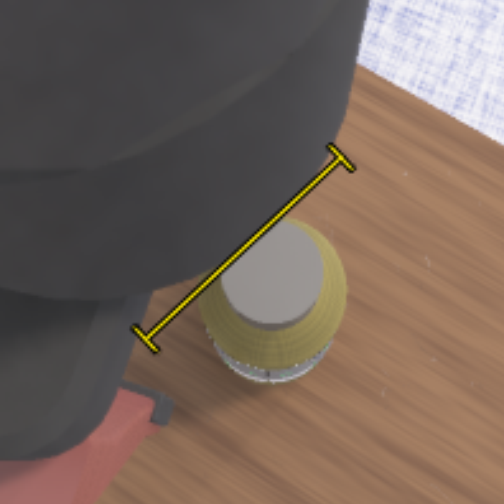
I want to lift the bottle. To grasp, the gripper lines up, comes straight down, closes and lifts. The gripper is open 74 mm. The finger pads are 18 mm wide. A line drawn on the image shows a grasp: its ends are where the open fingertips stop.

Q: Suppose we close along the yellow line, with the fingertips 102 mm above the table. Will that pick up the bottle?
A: Yes
